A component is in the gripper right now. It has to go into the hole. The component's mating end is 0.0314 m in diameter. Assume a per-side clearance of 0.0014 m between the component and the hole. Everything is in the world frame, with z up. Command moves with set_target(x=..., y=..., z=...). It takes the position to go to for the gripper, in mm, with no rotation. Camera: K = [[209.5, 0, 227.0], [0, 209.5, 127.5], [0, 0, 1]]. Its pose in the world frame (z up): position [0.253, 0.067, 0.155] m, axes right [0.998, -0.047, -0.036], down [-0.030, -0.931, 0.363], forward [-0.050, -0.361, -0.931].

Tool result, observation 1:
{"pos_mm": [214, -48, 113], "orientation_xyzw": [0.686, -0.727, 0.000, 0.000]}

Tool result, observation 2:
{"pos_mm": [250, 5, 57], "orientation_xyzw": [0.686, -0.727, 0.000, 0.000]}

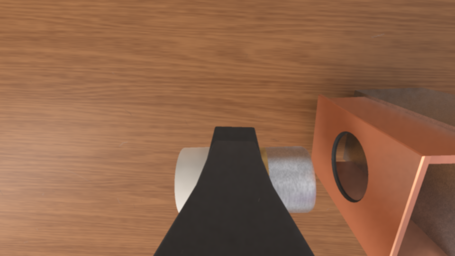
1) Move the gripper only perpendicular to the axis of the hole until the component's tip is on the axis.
set_target(x=250, y=6, z=48)
